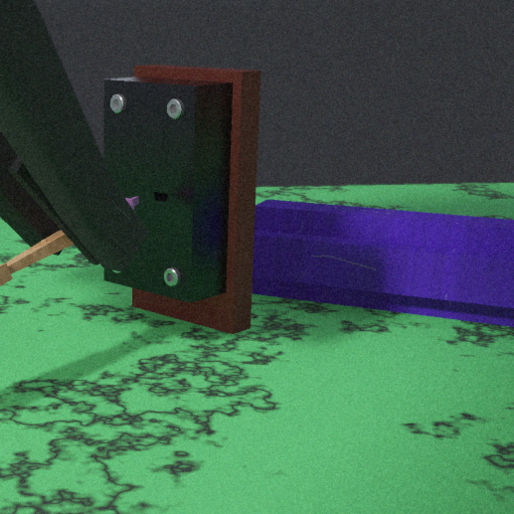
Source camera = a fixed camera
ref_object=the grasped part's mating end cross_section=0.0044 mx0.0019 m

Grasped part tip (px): (132, 201)
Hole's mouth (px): (160, 196)
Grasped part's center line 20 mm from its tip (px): (83, 228)
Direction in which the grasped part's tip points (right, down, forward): [0.58, -0.37, 0.73]
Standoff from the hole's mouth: 7.9 mm
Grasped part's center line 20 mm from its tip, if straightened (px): (70, 212)
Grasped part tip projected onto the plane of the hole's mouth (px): (155, 197)
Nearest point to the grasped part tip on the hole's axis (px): (138, 201)
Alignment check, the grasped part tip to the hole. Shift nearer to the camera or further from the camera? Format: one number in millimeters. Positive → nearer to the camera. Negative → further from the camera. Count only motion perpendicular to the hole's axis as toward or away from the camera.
1.7
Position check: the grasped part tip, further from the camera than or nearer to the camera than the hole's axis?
Further
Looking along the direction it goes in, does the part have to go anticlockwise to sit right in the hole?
No
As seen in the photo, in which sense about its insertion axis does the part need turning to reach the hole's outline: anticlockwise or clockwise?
clockwise
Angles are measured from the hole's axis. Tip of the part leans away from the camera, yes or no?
Yes
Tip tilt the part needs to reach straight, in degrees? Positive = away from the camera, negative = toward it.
-7.6°
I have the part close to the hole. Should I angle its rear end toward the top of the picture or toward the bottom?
Top
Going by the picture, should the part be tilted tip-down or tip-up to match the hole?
tip-down
